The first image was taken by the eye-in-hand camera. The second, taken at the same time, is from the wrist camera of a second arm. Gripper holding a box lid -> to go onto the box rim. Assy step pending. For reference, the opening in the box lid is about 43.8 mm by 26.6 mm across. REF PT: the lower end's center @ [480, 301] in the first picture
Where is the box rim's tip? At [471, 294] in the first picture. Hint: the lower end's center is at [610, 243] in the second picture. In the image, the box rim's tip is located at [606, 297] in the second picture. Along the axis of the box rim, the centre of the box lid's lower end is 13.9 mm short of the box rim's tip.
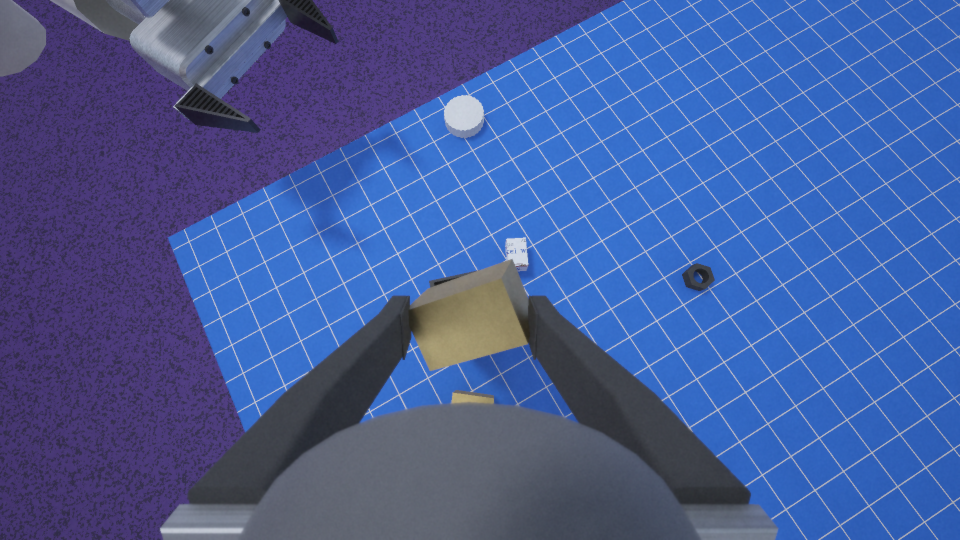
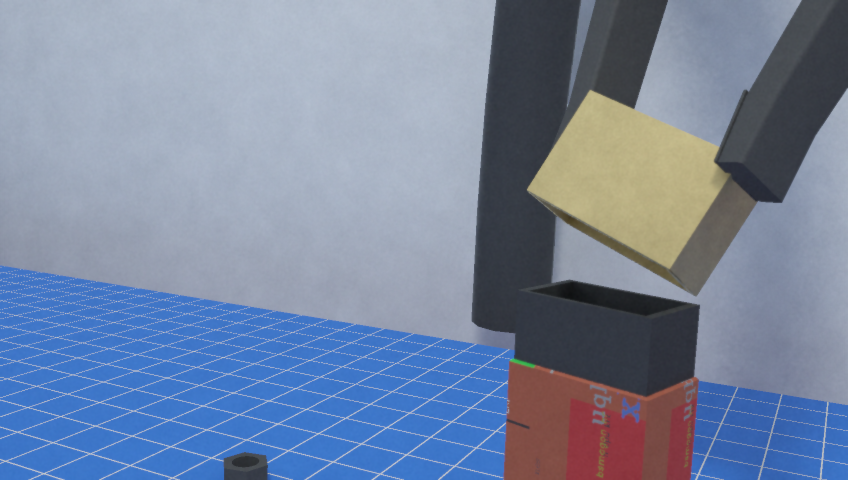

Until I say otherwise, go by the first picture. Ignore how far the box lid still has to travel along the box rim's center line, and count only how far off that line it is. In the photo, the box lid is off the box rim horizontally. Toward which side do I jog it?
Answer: The left side

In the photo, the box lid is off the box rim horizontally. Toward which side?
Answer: The right side

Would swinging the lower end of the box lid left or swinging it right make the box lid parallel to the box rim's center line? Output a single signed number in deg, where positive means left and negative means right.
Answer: 12

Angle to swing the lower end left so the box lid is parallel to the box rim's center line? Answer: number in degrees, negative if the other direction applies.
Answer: 12

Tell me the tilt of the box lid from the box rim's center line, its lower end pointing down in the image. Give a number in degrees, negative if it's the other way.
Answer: -28

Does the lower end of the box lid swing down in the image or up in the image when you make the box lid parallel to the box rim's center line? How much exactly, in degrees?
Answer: down, 28 degrees

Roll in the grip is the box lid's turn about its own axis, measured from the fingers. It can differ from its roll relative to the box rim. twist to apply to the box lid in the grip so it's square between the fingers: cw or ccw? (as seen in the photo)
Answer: cw

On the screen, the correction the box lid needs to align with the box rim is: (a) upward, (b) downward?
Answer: (a) upward

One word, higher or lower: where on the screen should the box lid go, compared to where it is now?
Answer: higher

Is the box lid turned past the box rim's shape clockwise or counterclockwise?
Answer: counterclockwise

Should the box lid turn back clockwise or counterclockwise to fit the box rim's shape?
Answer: clockwise
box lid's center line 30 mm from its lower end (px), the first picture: [465, 324]
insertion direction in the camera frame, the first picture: [0.04, 0.23, 0.97]
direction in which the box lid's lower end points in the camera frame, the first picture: [0.24, -0.27, 0.93]
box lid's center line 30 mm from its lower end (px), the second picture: [668, 153]
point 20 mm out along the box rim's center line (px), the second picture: [611, 225]
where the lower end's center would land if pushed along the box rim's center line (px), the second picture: [607, 291]
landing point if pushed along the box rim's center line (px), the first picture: [480, 305]

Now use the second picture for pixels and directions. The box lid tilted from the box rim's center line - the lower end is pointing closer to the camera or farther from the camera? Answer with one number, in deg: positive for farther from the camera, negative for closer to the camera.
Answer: -14

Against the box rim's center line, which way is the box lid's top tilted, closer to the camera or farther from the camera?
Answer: farther
